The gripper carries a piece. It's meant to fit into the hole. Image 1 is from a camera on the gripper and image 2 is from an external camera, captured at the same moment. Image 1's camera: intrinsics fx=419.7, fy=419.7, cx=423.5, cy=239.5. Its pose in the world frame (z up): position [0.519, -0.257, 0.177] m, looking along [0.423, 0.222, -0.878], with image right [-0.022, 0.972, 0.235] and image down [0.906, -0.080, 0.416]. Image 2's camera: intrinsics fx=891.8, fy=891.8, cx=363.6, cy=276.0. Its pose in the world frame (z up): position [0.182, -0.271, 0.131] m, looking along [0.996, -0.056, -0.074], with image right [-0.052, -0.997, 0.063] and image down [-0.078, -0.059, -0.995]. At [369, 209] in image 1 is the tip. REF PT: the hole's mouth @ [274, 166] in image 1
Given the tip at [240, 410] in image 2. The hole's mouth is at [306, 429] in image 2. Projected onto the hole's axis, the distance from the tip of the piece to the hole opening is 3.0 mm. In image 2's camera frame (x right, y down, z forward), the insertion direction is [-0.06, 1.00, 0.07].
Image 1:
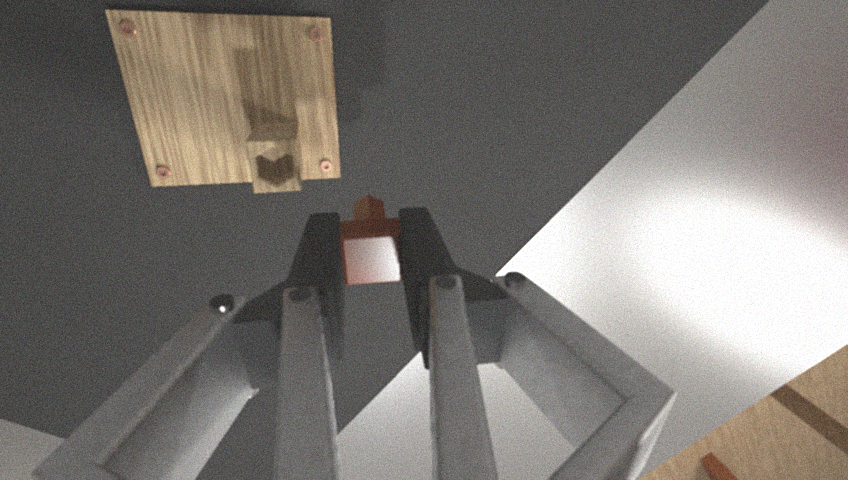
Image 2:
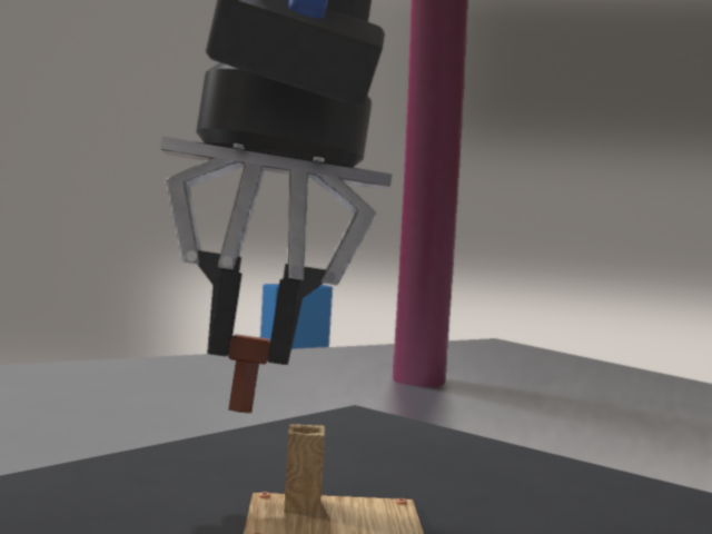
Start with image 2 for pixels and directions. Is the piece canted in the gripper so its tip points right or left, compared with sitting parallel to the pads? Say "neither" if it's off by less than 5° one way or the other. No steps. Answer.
neither
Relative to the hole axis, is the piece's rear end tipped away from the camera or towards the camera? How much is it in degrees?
away, 5°
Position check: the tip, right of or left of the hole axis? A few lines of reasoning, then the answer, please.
Tip at [240, 410], hole at [306, 429]
Gap along the axis ≈ 3.0 mm
Pushed straight in, it lands at [239, 417]
Its miss has a component of 67.6 px left
Scale that way ≈ 2.31 px/mm
Offset = 67.6 / 2.31 = 29.3 mm
So: left
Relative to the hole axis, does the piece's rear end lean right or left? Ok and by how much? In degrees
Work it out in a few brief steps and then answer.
Tip at [240, 410]
30 mm back along its center line: [250, 343]
If it were straight, that would be at [243, 343]
The difference has a component of 6.4 px right
At about 2.29 px/mm, that's 6.4 / 2.29 = 2.8 mm
Its rear end leans asin(2.8 / 30) = 5° that way, so its tip points left
So: right, 5°
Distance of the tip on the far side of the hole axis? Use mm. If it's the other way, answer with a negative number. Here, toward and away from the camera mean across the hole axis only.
16.9
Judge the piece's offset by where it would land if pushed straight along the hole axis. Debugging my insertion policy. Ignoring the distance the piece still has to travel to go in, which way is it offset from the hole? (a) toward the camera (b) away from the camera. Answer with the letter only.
b
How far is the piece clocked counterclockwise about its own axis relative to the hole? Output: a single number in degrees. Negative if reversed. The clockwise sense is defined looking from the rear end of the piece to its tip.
2
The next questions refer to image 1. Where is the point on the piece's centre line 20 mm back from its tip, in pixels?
[371, 238]
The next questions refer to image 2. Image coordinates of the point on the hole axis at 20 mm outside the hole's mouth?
[309, 383]
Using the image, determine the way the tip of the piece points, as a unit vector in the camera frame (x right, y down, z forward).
[-0.15, 0.99, -0.02]
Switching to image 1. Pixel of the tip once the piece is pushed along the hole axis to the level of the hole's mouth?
[368, 206]
